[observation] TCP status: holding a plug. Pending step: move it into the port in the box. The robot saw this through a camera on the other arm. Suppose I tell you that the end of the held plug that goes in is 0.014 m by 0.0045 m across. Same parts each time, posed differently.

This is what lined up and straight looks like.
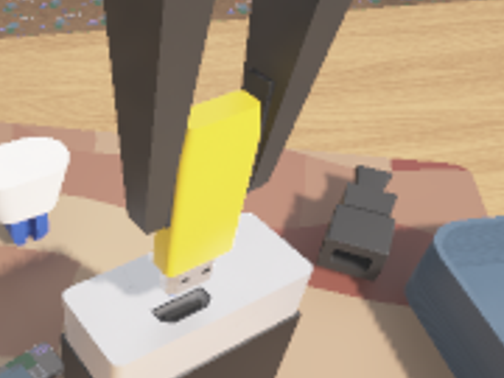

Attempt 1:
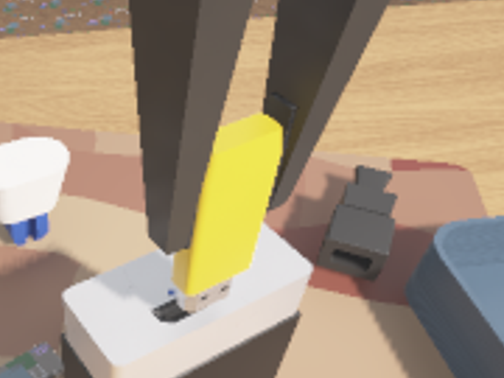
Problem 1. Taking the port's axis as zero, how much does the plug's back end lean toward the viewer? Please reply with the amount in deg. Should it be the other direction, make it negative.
0

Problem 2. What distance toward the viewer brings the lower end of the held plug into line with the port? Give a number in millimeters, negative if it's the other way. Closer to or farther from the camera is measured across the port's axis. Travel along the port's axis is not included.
-1.4

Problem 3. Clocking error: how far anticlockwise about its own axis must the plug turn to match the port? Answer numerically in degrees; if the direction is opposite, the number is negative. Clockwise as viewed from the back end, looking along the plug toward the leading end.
0
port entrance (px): [183, 306]

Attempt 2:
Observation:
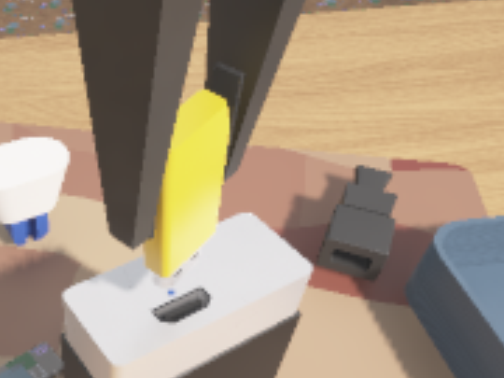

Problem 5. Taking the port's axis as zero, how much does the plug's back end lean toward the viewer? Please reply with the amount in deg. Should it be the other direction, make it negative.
+9

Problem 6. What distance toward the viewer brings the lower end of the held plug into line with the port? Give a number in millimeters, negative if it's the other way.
+2.5

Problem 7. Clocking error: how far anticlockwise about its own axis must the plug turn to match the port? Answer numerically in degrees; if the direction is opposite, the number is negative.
-15
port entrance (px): [183, 306]

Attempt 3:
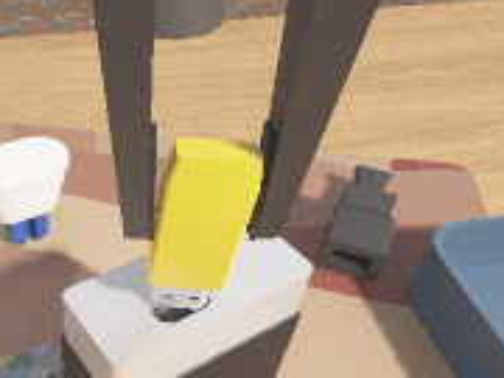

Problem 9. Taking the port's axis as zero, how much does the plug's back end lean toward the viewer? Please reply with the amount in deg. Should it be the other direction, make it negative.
+1

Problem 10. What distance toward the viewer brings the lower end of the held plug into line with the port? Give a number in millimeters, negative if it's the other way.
+0.2

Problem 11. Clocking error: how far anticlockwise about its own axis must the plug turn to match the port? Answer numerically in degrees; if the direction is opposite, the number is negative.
+33
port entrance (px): [183, 306]

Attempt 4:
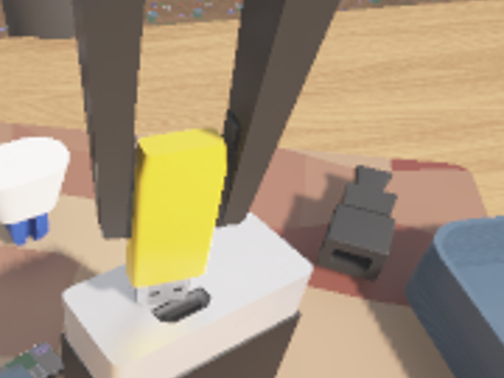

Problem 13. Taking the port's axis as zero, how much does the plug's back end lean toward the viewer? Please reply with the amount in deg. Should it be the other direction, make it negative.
0

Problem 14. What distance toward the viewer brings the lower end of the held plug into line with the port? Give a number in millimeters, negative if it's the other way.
+1.7

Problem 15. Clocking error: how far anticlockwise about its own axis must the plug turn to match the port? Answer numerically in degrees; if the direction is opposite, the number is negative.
+17
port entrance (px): [183, 306]

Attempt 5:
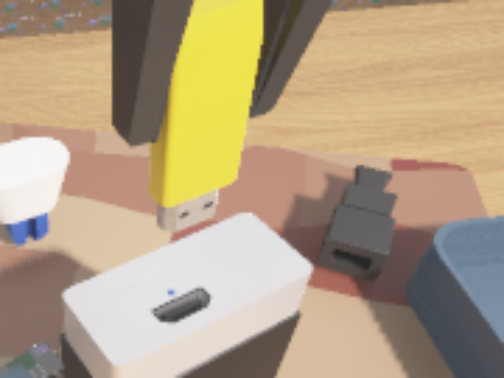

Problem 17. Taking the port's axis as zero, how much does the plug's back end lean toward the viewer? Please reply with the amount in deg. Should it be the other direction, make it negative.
-1

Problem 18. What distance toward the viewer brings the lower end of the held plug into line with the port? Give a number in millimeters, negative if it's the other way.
+2.2

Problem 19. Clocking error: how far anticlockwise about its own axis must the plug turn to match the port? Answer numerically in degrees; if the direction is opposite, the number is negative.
+2
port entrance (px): [183, 306]

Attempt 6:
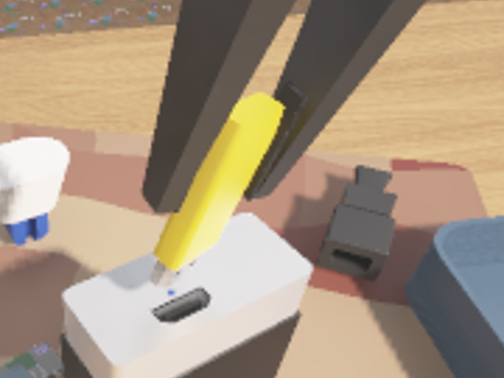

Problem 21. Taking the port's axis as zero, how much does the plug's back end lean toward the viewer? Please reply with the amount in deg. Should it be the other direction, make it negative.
-5

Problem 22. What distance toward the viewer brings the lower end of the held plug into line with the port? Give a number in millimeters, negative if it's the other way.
+3.2

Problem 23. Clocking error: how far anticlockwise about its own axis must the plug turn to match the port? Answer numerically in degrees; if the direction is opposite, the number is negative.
-17
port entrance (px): [183, 306]

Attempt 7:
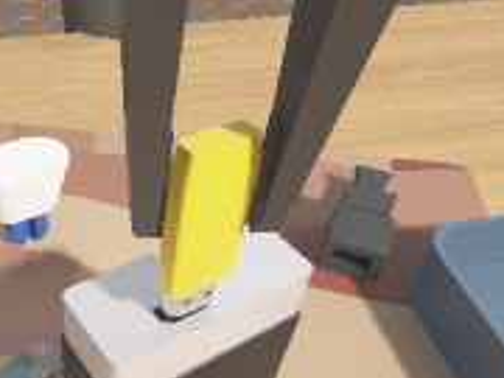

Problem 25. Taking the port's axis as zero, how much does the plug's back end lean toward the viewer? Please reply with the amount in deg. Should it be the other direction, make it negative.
-3

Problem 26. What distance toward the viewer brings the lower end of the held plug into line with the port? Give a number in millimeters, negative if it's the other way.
-1.7

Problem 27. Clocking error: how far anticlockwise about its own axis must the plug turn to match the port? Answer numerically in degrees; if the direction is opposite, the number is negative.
+1
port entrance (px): [183, 306]
